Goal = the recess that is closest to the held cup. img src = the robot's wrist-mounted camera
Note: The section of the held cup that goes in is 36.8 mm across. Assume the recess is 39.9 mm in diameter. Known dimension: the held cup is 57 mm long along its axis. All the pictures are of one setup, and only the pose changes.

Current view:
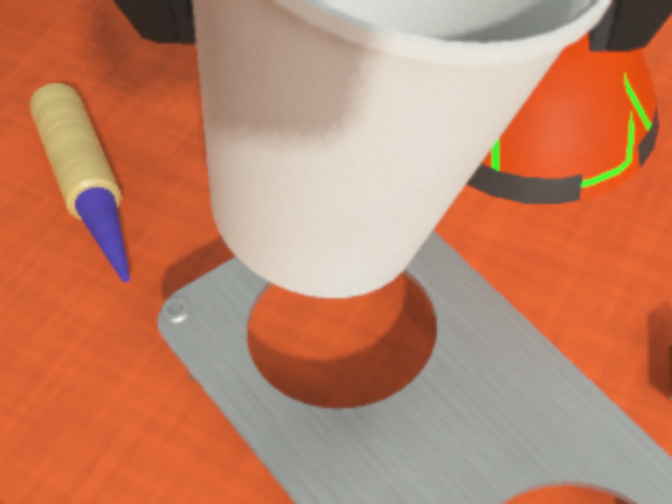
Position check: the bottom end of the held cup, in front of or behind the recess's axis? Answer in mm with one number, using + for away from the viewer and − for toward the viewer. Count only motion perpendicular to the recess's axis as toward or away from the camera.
0.7
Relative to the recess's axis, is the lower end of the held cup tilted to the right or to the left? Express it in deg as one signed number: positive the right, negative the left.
-15
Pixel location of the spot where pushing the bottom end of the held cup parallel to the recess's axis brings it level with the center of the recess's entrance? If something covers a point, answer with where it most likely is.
[330, 324]

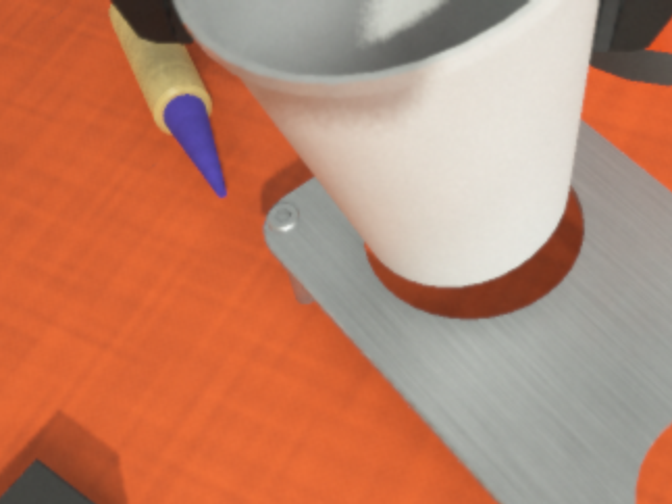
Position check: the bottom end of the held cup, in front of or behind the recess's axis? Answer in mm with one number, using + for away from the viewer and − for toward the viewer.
1.3
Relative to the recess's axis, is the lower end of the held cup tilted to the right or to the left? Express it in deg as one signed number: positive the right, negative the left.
8
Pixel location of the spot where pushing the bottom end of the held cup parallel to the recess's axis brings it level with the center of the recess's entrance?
[461, 221]

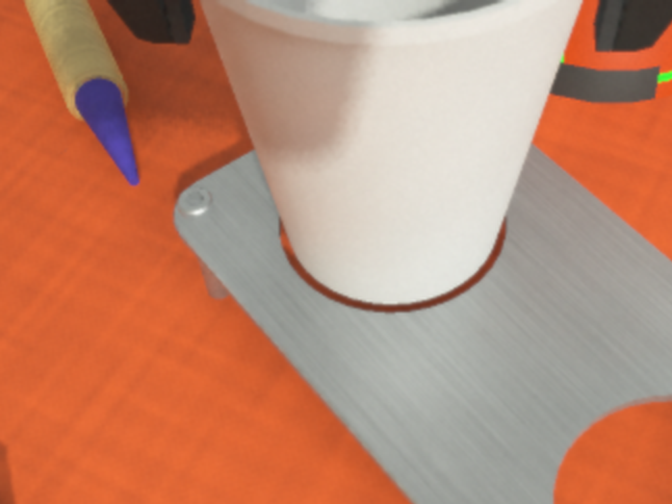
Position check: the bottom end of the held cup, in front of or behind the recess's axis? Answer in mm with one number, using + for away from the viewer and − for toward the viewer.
0.0
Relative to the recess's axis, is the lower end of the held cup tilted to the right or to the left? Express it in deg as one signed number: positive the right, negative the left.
0
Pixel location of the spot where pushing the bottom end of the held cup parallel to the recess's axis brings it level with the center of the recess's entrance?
[392, 220]

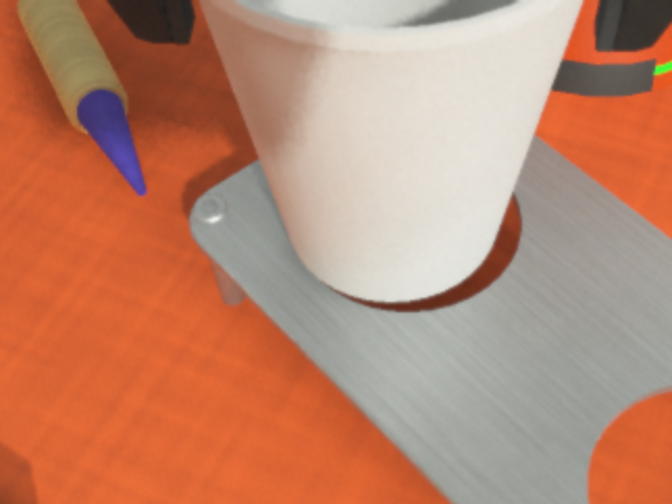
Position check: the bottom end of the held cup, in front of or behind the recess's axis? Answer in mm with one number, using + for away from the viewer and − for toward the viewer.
-0.1
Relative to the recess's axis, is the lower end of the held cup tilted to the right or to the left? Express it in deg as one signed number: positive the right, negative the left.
0
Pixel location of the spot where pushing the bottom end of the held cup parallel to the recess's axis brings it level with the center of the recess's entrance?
[392, 221]

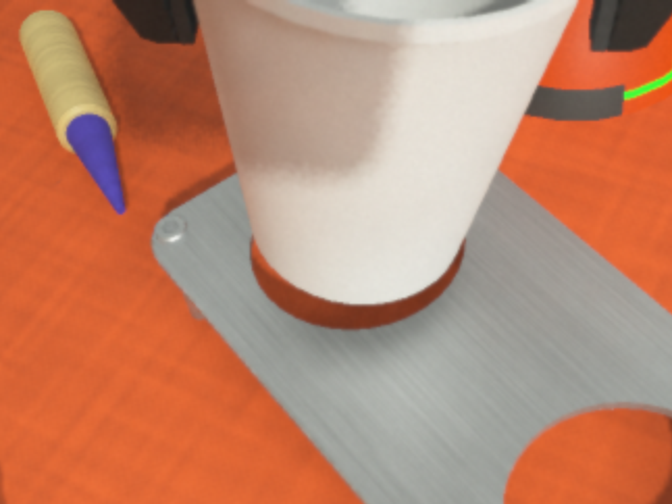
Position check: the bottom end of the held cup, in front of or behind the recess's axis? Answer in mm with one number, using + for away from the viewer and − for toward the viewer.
-2.4
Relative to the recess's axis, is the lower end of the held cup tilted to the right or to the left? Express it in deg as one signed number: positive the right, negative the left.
-9
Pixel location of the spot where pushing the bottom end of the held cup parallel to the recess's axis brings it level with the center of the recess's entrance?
[360, 251]

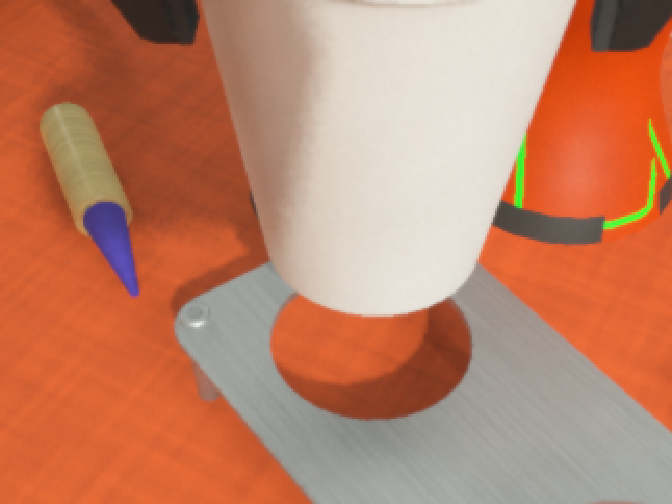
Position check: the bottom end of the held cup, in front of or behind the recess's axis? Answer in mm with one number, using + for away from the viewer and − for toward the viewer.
0.5
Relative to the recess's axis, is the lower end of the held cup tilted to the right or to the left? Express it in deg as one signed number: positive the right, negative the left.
0
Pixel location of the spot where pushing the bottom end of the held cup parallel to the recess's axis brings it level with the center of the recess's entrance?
[368, 336]

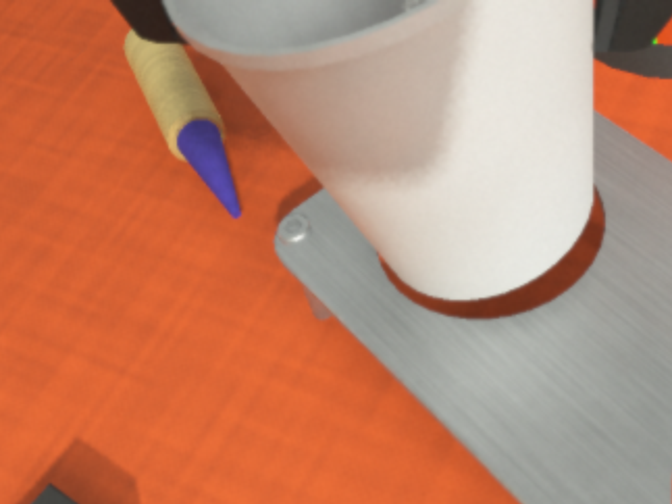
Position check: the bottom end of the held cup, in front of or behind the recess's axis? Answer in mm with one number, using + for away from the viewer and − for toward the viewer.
0.3
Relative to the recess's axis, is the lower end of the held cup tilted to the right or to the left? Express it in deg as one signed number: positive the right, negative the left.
11
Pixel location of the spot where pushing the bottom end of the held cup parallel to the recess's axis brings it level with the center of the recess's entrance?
[485, 225]

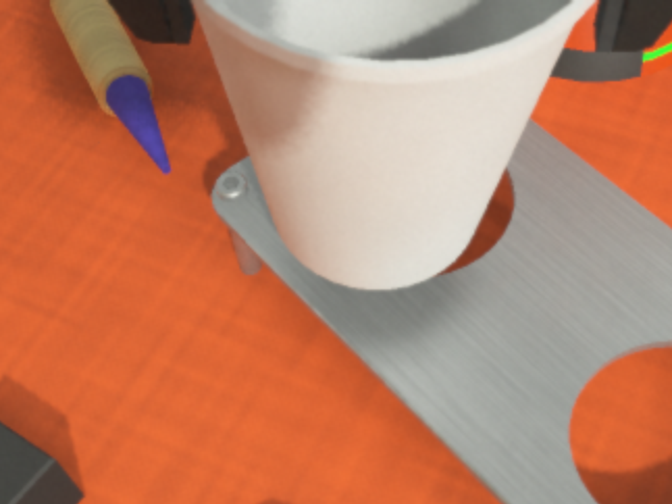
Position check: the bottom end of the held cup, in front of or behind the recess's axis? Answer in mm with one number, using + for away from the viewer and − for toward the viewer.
-11.5
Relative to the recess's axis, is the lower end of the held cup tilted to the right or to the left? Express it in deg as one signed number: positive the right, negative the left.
-3
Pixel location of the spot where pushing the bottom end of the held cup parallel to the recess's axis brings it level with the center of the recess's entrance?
[377, 243]
